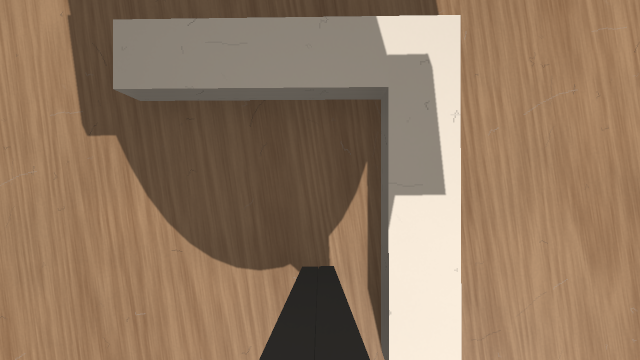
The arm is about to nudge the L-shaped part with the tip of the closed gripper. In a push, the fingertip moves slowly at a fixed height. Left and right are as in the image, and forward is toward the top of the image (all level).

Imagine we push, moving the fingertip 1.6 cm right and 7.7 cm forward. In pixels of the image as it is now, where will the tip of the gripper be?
[370, 29]

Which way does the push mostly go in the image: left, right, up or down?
up

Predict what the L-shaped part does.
It slides along with almost no turn.
